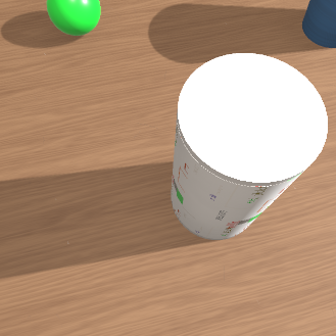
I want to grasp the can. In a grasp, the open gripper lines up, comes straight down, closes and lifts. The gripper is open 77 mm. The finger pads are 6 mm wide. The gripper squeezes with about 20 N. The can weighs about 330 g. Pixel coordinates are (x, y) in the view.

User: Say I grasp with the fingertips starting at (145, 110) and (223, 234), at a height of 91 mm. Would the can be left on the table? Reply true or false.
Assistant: true
